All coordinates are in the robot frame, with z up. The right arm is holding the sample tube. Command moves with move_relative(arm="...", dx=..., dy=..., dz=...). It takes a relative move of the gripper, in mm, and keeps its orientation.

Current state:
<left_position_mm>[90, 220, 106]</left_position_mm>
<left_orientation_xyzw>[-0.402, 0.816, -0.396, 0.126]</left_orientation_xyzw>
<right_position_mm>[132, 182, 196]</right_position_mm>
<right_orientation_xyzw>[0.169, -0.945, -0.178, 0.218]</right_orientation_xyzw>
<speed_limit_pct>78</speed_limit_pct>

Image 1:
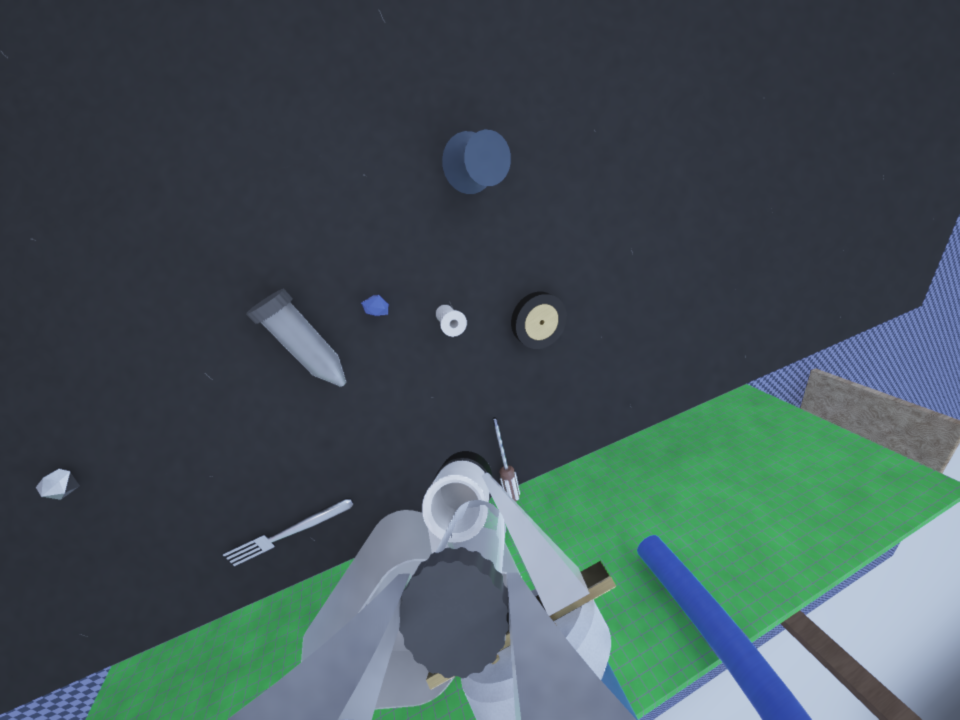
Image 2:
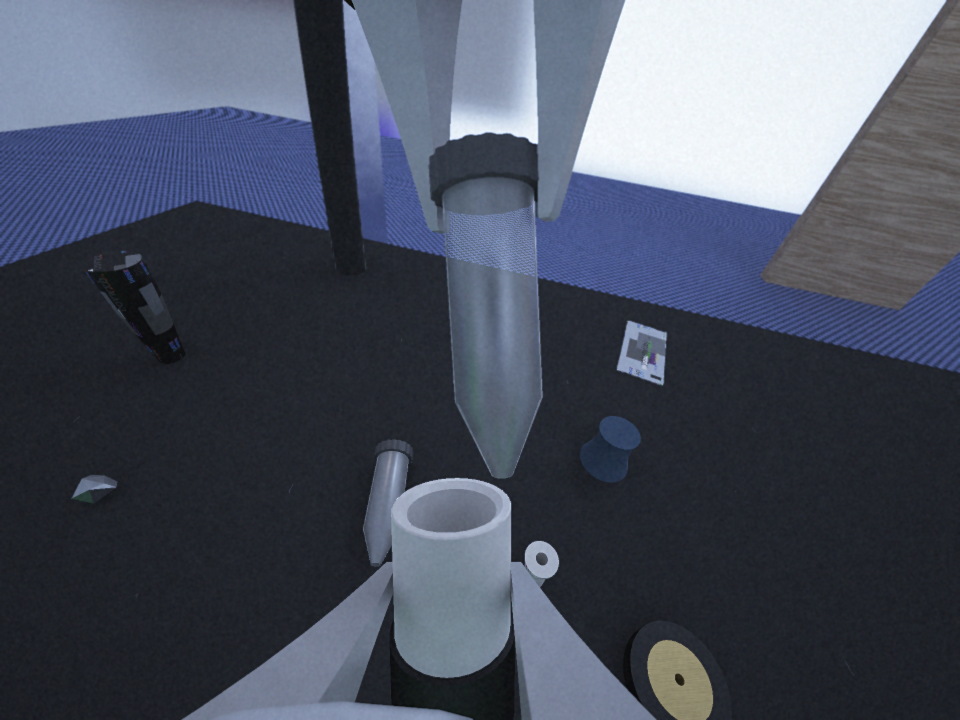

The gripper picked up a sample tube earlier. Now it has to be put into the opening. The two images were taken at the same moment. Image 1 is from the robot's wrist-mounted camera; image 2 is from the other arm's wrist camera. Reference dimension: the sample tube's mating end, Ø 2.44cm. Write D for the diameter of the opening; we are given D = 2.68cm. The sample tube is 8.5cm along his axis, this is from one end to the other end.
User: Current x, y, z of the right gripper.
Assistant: [132, 182, 196]
